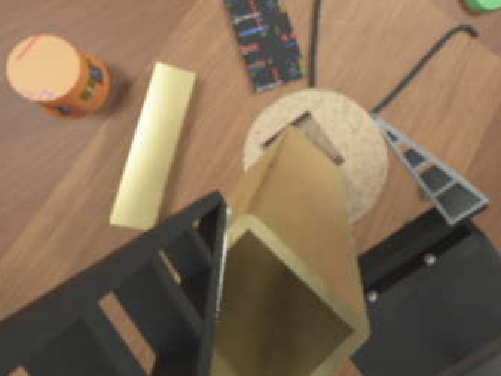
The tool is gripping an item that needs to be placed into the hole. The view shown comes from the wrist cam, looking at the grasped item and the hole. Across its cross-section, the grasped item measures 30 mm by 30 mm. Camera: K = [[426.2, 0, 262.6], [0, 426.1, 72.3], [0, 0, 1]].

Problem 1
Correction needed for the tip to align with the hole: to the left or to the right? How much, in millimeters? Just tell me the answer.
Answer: 2.9 mm right
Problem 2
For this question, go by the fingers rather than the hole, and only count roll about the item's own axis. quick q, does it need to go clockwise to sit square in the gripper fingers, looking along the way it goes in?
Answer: yes
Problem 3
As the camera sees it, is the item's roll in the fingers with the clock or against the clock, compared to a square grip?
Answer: against the clock
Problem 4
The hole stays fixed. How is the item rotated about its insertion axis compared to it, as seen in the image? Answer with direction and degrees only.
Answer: counterclockwise 11 degrees
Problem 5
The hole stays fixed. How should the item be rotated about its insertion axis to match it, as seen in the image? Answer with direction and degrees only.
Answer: clockwise 11 degrees
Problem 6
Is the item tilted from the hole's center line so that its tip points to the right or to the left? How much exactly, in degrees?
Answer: 1 degree right
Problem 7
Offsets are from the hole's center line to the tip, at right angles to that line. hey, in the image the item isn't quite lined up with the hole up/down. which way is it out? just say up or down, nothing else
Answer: down
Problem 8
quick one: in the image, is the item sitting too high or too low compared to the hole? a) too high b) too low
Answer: b
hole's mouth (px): (301, 153)
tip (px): (292, 172)
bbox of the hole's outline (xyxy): [257, 110, 346, 197]
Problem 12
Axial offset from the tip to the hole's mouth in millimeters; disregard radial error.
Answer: Can't tell exactly from nearly end-on: probably 14 to 37 mm. A look from the side would settle it.
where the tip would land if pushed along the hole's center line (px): (295, 157)
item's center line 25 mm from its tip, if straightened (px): (289, 189)
